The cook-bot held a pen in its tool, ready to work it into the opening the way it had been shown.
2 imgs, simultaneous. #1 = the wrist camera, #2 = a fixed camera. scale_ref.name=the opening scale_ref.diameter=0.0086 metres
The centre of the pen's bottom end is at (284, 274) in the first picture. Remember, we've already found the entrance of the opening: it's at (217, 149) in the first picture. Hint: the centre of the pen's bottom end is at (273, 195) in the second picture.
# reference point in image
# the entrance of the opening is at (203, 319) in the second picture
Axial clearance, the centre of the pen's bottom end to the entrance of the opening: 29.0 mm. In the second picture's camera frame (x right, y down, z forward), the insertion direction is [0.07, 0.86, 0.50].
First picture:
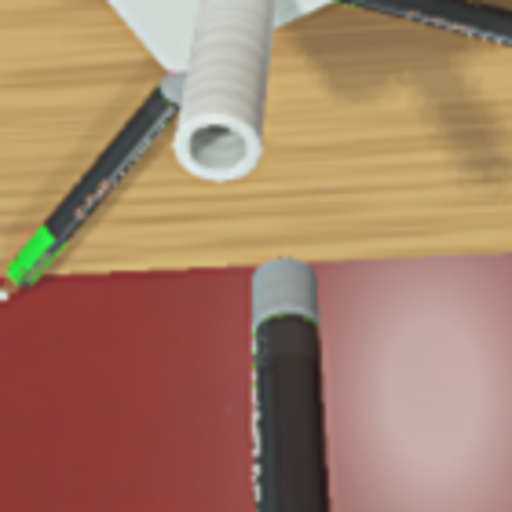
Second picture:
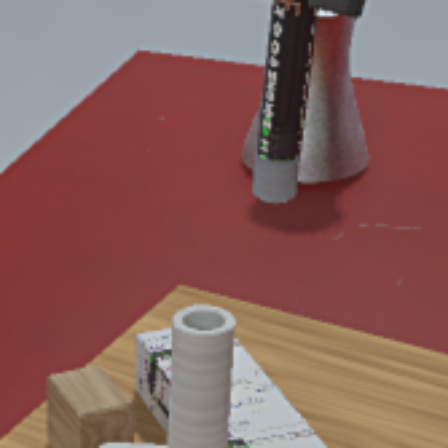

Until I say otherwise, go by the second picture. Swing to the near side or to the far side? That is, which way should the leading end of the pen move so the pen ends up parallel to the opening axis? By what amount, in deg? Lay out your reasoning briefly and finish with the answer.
Leading end at (273, 195)
30 mm back along its center line: (290, 52)
If it were straight, that would be at (283, 46)
The difference has a component of 5.3 px to the near side
At about 1.96 px/mm, that's 5.3 / 1.96 = 2.7 mm
Its back end leans asin(2.7 / 30) = 5° that way, so its leading end points to the far side
So: near side, 5°

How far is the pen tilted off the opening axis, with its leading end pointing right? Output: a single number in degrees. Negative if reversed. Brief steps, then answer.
Leading end at (273, 195)
30 mm back along its center line: (290, 52)
If it were straight, that would be at (283, 46)
The difference has a component of 6.8 px right
At about 5.71 px/mm, that's 6.8 / 5.71 = 1.2 mm
Its back end leans asin(1.2 / 30) = 2° that way, so its leading end points left
So: -2

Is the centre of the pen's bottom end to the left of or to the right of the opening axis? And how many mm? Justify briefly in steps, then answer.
Leading end at (273, 195), opening at (203, 319)
Gap along the axis ≈ 29.0 mm
Pushed straight in, it lands at (264, 326)
Its miss has a component of 61.5 px right
Scale that way ≈ 5.13 px/mm
Offset = 61.5 / 5.13 = 12.0 mm
So: right, 12.0 mm

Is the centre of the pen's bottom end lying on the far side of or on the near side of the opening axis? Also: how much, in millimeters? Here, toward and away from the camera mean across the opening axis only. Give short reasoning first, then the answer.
The second picture: leading end at (273, 195), opening at (203, 319)
The first picture: leading end at (284, 274), opening at (217, 149)
Let g be the gap along the axis, d the offset away from the second picture's camera, and s the offset to the right in the second picture
s ≈ 12.0 mm
In the second picture it looks 24.2 mm out along the axis: 0.87 g + 0.49 d - 0.01 s = 24.2
In the first picture it looks 14.3 mm out along the axis: 0.65 g - 0.59 d - 0.48 s = 14.3
Solving: g = 29.1 mm, d = -2.0 mm
So: near side, 2.0 mm

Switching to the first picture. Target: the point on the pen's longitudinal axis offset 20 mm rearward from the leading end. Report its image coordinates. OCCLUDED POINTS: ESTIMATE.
(289, 406)

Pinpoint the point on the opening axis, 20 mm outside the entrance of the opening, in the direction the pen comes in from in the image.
(203, 247)

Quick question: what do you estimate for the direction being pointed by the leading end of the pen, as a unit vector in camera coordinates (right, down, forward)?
[-0.01, -0.63, 0.77]

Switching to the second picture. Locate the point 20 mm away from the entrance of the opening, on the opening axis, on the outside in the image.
(207, 230)

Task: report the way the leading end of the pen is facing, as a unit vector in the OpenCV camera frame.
[0.05, 0.81, 0.59]

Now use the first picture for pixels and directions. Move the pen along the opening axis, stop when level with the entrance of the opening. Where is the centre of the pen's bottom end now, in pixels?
(295, 127)
